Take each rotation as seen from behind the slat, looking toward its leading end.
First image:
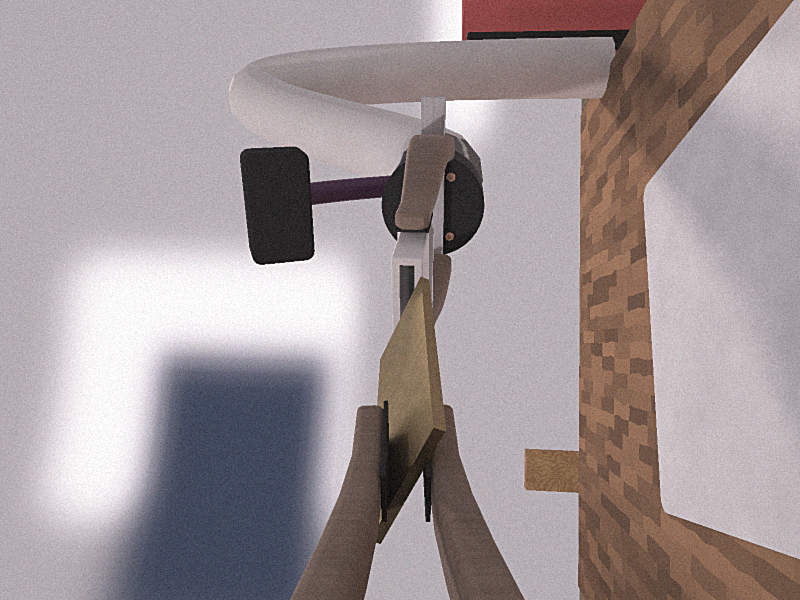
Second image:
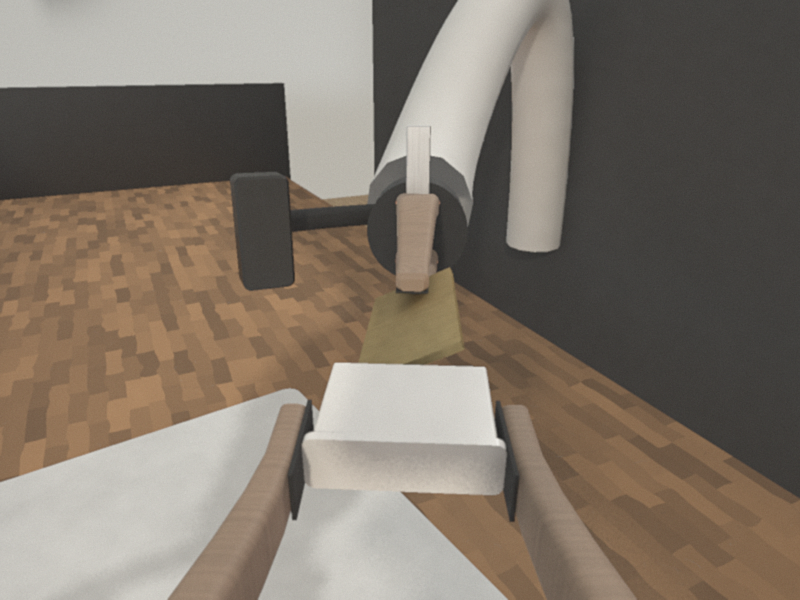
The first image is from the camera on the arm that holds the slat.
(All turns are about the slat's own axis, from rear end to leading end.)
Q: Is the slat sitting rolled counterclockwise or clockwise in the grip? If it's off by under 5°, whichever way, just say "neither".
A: clockwise
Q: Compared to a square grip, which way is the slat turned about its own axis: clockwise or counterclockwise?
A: clockwise
